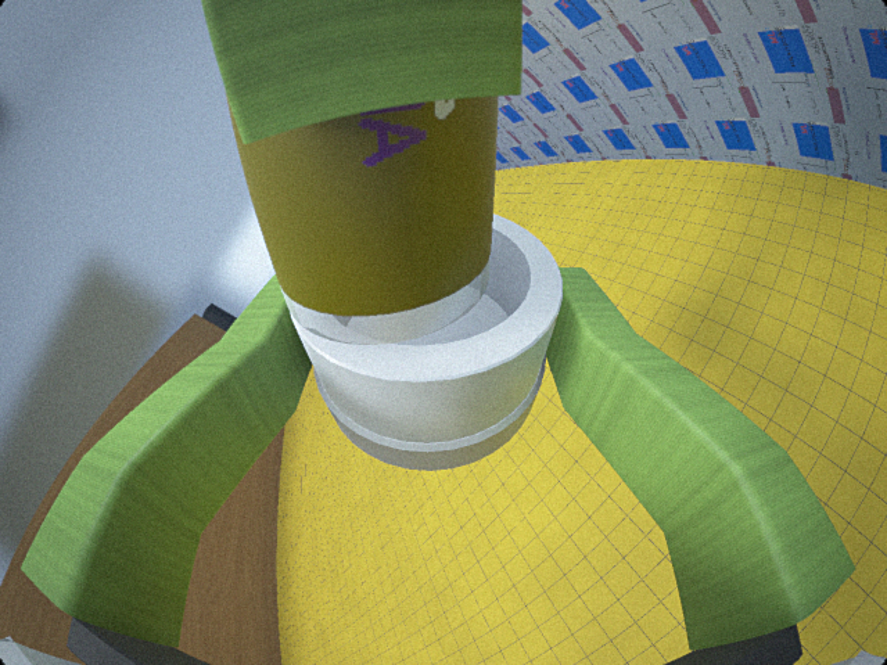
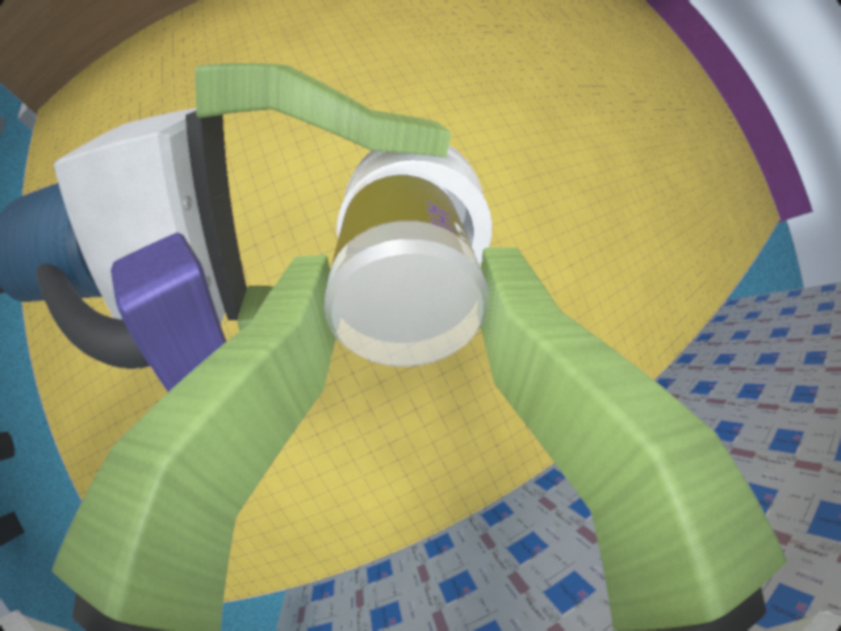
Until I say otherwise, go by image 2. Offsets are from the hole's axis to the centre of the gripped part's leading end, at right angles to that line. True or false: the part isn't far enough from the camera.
True
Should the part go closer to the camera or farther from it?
Farther
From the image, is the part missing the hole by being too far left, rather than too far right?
Yes
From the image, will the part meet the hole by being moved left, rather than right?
No
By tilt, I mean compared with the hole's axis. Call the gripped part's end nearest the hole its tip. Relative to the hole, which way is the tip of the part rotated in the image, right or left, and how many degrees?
Left, 3.5 degrees
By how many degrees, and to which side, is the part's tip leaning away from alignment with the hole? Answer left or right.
3.5 degrees, left
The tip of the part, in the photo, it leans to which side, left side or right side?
left
